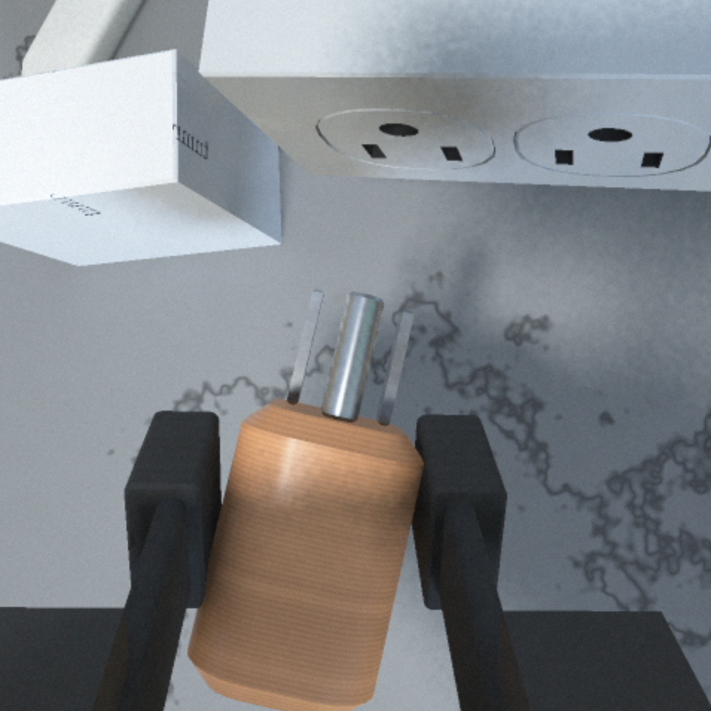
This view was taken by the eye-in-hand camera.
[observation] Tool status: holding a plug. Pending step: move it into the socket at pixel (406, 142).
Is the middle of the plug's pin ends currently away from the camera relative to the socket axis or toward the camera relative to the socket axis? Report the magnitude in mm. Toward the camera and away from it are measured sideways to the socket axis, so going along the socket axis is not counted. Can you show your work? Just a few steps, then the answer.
Tip at x=364, y=298, socket at x=406, y=142
Gap along the axis ≈ 26.7 mm
Pushed straight in, it lands at x=386, y=106
Its miss has a component of 33.3 px toward the camera
Scale that way ≈ 2.2 px/mm
Offset = 33.3 / 2.2 = 15.1 mm
Answer: toward, 15.1 mm

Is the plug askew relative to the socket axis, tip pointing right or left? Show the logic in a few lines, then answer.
Tip at x=364, y=298
30 mm back along its center line: x=313, y=522
If it were straight, that would be at x=338, y=527
The difference has a component of 26.0 px left
At about 7.7 px/mm, that's 26.0 / 7.7 = 3.4 mm
Its back end leans asin(3.4 / 30) = 7° that way, so its tip points right
Answer: right

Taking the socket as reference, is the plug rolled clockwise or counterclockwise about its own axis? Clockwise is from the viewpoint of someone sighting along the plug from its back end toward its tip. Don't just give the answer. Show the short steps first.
Across its tip, its midline runs from x=312, y=286 to x=416, y=310
Matched to the socket, that would run from x=315, y=288 to x=415, y=309
So it's rolled about 17° clockwise
Answer: clockwise

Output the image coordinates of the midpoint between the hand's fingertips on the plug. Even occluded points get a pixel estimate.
x=317, y=468

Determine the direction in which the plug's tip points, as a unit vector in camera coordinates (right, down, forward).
[0.22, -0.97, 0.09]
